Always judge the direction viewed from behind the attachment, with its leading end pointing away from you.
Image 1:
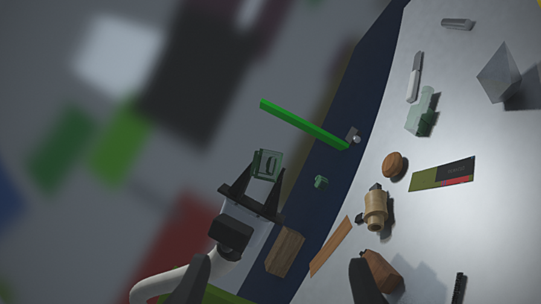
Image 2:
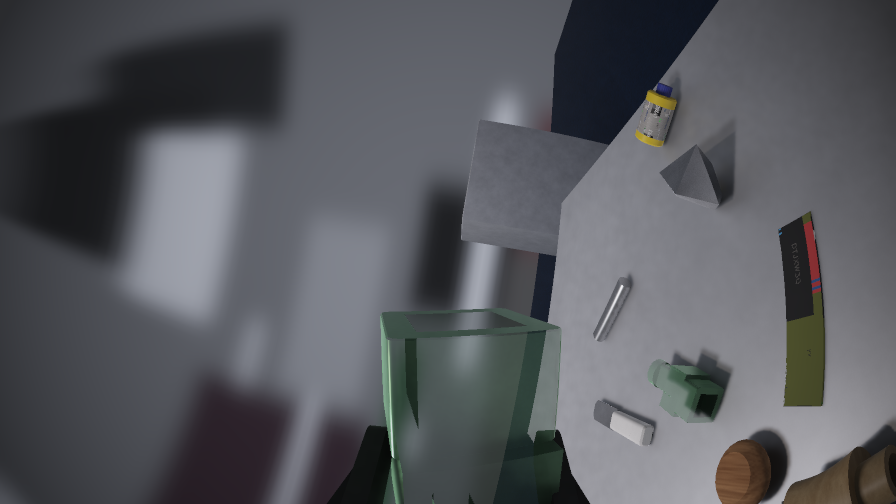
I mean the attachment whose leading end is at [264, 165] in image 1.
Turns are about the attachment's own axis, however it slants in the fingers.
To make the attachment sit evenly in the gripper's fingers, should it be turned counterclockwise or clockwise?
Counterclockwise

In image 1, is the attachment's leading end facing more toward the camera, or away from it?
Toward
